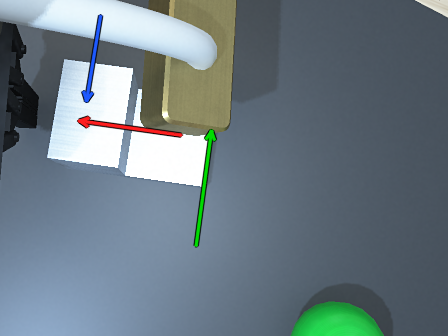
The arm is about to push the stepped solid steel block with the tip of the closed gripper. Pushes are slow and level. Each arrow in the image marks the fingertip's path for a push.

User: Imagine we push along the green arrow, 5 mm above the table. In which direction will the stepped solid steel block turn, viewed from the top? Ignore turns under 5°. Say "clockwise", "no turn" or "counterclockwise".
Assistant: counterclockwise
